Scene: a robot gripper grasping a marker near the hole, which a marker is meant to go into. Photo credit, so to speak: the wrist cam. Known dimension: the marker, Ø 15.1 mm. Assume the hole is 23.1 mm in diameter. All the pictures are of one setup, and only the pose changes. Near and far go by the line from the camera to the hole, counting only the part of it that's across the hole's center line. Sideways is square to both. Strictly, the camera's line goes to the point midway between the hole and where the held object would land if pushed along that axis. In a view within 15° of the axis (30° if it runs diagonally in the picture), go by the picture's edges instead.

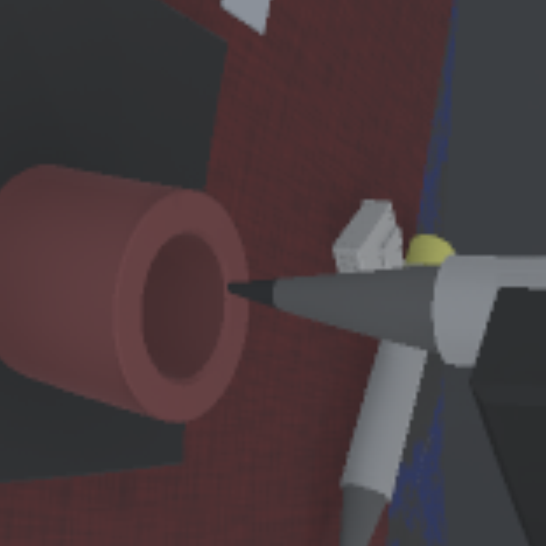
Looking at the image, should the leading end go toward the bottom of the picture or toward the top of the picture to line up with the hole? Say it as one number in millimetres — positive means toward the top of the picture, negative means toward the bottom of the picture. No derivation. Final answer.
-4
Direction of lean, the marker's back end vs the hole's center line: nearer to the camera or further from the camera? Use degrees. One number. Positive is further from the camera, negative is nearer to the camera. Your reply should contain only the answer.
1
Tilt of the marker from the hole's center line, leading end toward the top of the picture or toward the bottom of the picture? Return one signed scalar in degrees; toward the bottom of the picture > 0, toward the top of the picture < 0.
3
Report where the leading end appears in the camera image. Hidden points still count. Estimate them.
[229, 287]
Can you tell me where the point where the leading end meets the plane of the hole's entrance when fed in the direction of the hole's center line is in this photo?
[175, 276]

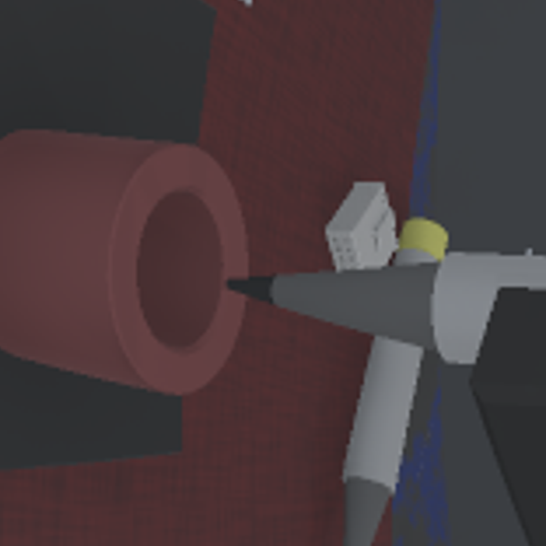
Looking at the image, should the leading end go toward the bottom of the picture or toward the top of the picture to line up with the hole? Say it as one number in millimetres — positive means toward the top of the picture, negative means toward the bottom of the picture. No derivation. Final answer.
1
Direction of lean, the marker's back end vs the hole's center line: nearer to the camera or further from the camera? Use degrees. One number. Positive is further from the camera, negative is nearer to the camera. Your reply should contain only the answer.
0
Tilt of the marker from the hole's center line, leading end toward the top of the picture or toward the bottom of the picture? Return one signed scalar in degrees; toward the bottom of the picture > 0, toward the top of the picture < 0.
0
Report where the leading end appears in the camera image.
[227, 283]
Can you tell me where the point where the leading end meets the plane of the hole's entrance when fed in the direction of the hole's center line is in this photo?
[199, 279]

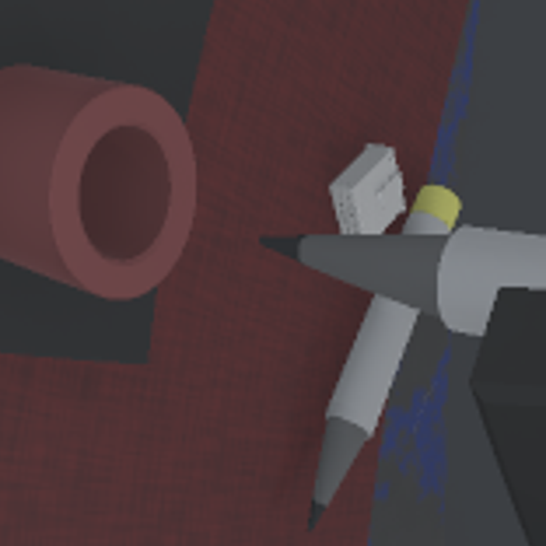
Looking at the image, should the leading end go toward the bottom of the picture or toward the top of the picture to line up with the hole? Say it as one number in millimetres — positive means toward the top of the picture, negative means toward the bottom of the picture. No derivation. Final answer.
2
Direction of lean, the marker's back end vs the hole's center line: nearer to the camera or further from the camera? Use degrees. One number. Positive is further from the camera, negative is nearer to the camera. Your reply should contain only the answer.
0
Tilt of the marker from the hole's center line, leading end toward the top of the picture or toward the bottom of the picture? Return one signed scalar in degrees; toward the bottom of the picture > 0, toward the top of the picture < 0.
0
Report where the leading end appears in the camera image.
[261, 240]
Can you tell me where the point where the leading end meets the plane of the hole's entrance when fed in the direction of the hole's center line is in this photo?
[134, 208]

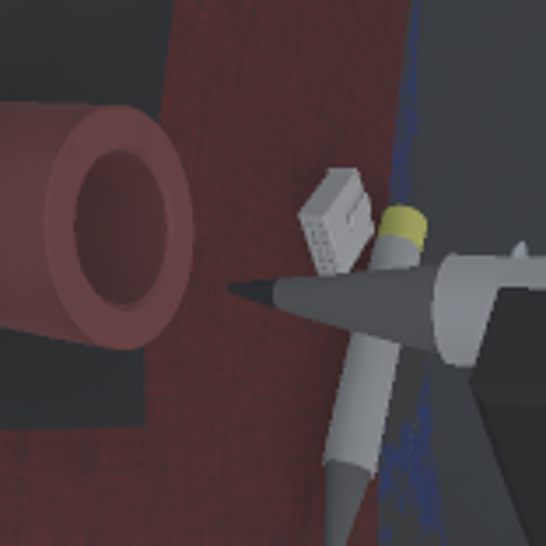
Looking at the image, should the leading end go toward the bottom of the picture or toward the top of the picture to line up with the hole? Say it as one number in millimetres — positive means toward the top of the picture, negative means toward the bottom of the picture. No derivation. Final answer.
7
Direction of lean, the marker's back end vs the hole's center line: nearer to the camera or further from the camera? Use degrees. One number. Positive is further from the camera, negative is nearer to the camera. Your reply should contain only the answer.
1
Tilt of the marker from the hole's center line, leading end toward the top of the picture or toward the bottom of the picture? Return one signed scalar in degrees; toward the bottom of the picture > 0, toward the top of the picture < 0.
-2
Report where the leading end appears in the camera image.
[229, 287]
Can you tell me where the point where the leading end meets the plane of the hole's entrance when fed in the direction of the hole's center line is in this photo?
[145, 278]

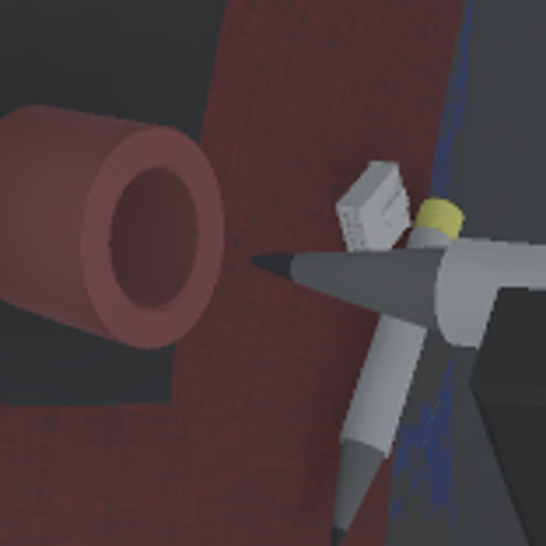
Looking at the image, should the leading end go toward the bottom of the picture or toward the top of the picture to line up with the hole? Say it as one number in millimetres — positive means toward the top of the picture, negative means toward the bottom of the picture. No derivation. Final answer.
0
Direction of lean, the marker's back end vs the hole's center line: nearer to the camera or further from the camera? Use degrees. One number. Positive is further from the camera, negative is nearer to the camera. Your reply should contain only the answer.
-1
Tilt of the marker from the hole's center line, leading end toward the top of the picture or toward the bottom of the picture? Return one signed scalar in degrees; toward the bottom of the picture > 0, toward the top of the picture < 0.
1
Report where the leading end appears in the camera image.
[252, 259]
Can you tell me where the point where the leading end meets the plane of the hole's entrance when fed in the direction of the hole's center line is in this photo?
[159, 239]
